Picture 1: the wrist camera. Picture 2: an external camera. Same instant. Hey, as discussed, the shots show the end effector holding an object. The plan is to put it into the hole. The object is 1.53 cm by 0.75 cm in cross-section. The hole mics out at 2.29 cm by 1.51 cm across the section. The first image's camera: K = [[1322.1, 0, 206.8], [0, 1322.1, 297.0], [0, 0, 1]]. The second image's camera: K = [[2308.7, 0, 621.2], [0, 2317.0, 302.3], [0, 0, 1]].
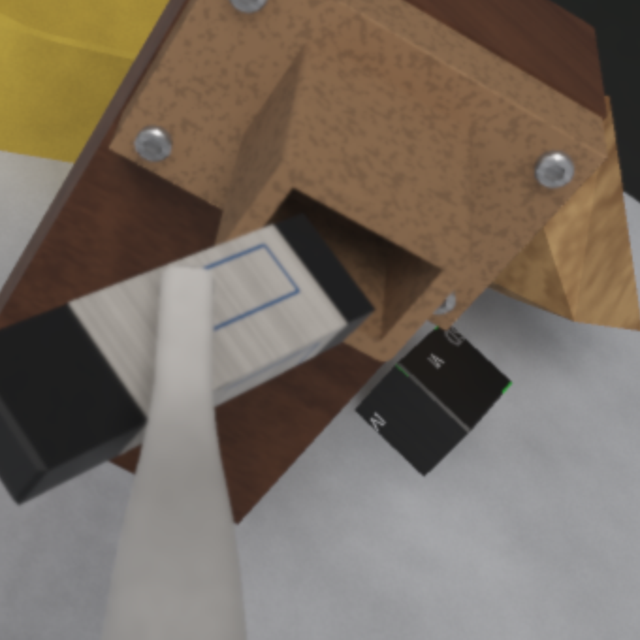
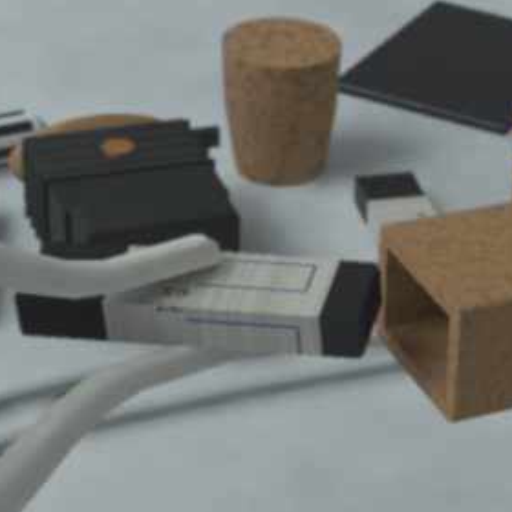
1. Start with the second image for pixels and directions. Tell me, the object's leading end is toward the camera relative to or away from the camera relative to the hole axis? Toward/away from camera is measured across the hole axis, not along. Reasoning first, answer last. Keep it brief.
The second image: tip at (372, 310), hole at (415, 323)
The first image: tip at (326, 276), hole at (338, 267)
Let g be the gap along the axis, d the offset away from the second image's camera, and s the offset downward in the second image
s ≈ -3.2 mm
In the second image it looks 6.1 mm out along the axis: 0.92 g + 0.38 d = 6.1
In the first image it looks -1.3 mm across the axis (right is positive): -0.99 d + 0.14 s = -1.3
Solving: g = 6.3 mm, d = 0.9 mm
Final answer: Away
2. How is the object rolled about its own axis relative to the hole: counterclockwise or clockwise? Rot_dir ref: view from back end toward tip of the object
Clockwise
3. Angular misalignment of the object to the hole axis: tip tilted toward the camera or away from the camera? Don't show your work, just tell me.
Toward
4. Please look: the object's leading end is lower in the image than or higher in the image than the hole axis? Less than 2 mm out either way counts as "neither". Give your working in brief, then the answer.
Tip at (372, 310), hole at (415, 323)
Gap along the axis ≈ 6.3 mm
Pushed straight in, it lands at (409, 303)
Its miss has a component of 20.9 px up in the image
Scale that way ≈ 6.43 px/mm
Offset = 20.9 / 6.43 = 3.3 mm
Final answer: Higher
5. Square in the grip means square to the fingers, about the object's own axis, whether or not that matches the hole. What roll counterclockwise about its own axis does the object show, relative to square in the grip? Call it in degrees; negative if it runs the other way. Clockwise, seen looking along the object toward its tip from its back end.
-23
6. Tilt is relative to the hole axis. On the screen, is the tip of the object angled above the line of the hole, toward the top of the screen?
No
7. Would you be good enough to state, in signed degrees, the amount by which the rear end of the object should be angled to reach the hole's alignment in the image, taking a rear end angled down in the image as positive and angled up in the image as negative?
+15°
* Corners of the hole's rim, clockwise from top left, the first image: (292, 186), (443, 269), (380, 341), (235, 264)
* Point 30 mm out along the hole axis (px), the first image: (317, 425)
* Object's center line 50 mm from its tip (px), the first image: (22, 410)
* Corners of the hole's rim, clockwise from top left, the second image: (387, 246), (450, 317), (445, 401), (383, 328)
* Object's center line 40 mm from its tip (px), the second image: (121, 293)
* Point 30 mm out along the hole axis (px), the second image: (234, 360)
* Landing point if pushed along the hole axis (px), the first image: (330, 247)
